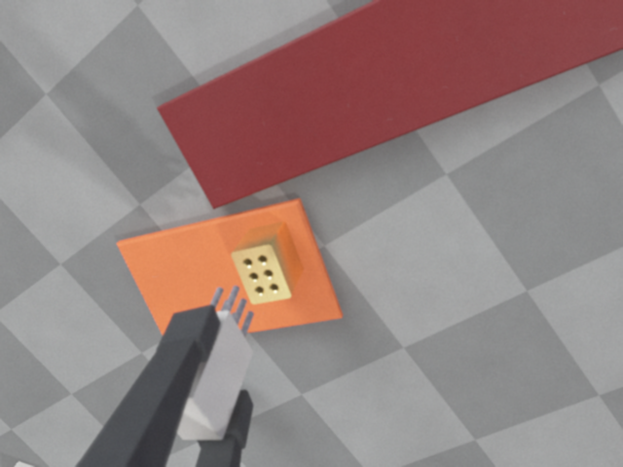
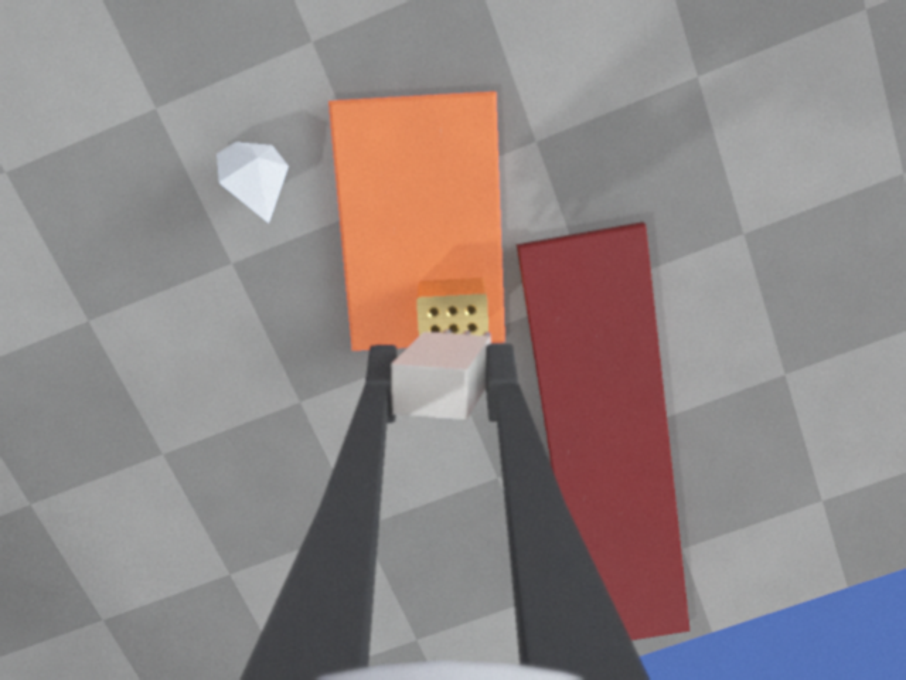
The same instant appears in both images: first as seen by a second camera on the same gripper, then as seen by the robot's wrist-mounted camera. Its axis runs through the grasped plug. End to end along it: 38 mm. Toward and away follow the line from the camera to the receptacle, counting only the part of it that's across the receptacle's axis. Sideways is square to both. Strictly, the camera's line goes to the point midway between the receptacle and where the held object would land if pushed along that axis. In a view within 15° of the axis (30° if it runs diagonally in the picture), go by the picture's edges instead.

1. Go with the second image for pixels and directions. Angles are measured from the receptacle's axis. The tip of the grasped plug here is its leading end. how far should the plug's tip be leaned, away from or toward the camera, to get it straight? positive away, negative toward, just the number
-4°

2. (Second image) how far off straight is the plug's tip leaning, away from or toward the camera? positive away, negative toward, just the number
+4°

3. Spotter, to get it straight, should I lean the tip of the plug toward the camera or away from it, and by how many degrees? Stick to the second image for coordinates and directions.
Toward the camera, 4°

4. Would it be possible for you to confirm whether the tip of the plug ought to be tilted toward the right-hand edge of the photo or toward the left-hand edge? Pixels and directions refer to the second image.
It ought to be tilted toward the left-hand edge.

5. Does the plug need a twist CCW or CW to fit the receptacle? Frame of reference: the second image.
It needs a 3° twist CCW.

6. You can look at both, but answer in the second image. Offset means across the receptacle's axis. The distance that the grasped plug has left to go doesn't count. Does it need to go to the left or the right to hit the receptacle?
left
